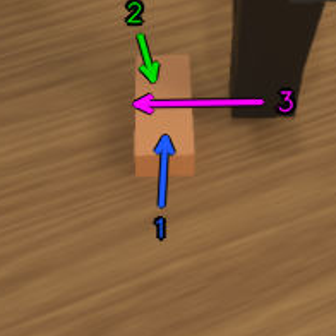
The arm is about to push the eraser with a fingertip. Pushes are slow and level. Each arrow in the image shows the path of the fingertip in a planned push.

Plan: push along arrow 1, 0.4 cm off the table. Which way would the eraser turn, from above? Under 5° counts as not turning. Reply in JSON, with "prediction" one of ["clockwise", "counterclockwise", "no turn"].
{"prediction": "no turn"}

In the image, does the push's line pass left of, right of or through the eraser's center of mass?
Through it

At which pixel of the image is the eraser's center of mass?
[163, 112]
